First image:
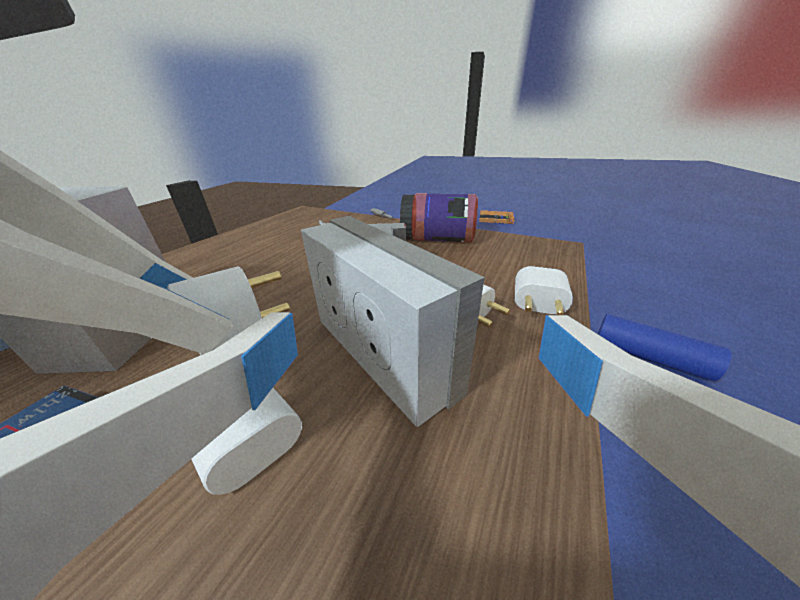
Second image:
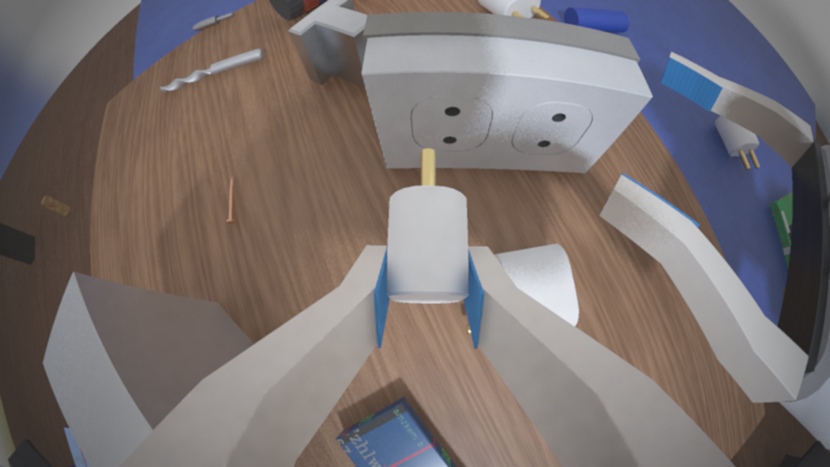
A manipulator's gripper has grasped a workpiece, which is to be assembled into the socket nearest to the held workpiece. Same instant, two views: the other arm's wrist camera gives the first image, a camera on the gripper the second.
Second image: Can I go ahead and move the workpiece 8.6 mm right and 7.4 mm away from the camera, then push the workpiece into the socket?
Yes. It's already straight, so go ahead.
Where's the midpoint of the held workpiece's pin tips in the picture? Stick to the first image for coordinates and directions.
(284, 291)
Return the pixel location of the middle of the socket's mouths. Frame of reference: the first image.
(331, 296)
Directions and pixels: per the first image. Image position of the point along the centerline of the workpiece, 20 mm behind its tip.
(243, 304)
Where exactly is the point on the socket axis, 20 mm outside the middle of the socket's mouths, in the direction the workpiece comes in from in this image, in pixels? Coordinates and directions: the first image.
(295, 309)
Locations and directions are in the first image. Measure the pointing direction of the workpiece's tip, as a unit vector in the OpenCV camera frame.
[0.78, -0.35, 0.51]
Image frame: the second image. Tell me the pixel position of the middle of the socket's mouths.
(451, 126)
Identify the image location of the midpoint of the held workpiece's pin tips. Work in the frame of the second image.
(427, 165)
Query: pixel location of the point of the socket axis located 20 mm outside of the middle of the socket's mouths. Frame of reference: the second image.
(453, 173)
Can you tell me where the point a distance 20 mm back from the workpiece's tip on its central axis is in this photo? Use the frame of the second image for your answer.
(427, 223)
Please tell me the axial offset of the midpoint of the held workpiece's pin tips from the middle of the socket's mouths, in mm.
20.8 mm
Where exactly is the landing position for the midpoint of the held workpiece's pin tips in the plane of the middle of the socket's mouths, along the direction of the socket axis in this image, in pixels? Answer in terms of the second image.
(427, 115)
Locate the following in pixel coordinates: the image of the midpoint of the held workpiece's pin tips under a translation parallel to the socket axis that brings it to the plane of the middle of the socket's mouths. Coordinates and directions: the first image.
(322, 278)
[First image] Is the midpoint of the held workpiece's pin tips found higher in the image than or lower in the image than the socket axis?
higher
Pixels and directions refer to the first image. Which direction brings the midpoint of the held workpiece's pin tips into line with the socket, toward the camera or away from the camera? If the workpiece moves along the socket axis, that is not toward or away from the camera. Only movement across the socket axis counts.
toward
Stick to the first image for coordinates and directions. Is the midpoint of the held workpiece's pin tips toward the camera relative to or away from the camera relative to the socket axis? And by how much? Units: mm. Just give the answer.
away, 4.1 mm
